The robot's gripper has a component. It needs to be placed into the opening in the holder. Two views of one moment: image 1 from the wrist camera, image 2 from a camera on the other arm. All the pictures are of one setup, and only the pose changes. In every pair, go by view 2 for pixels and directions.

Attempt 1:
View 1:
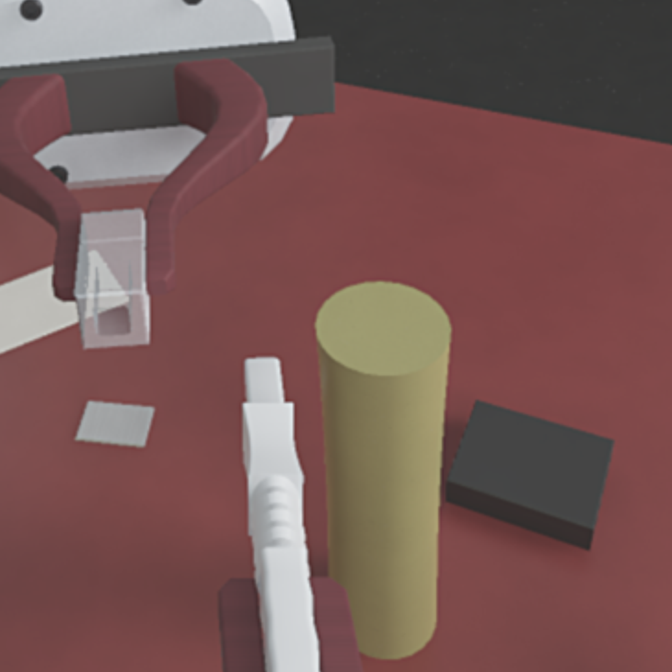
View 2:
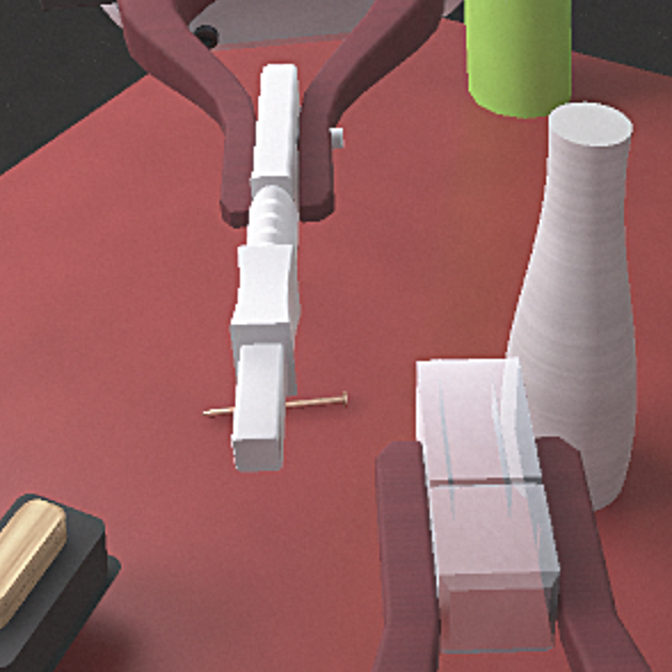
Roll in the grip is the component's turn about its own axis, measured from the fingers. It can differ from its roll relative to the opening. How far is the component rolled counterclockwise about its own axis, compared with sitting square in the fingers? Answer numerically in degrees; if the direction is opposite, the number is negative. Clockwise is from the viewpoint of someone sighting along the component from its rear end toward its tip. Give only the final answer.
1.6
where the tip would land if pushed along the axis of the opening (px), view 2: (256, 468)

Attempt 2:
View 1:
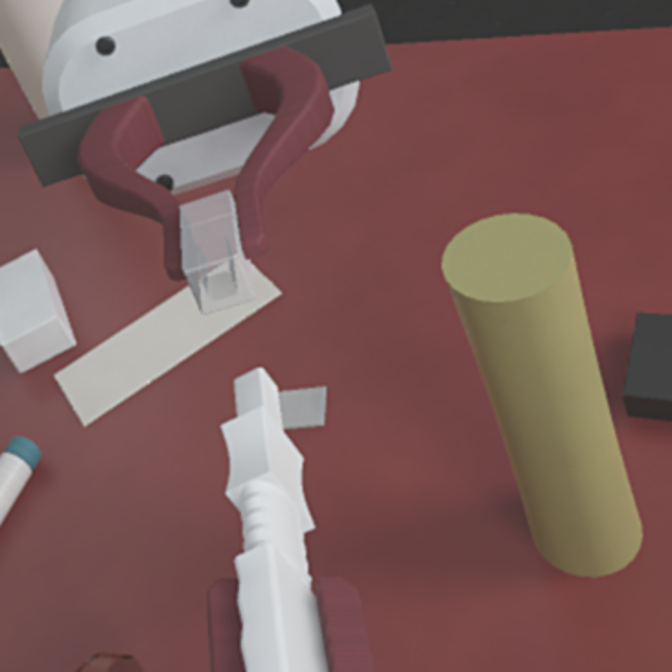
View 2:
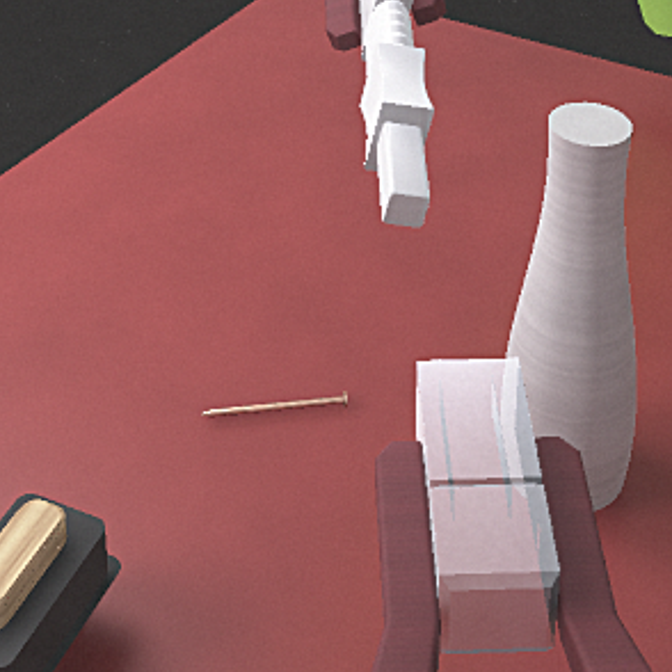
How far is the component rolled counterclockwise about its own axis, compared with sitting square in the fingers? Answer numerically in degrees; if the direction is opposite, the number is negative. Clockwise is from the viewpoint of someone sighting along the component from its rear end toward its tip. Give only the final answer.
31.8
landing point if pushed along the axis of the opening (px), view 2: (426, 396)

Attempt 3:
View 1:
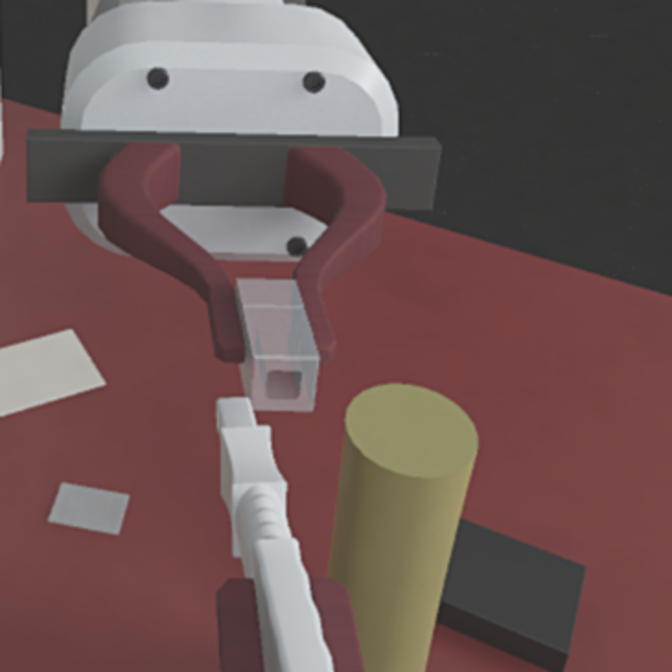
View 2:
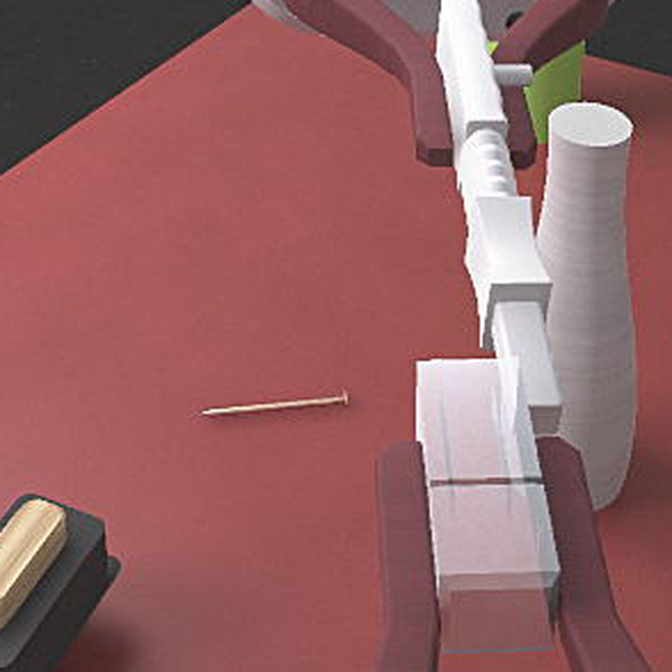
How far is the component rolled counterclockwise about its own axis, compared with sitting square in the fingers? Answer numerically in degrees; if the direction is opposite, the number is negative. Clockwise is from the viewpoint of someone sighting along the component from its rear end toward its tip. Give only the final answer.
0.3
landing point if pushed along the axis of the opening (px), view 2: (537, 424)
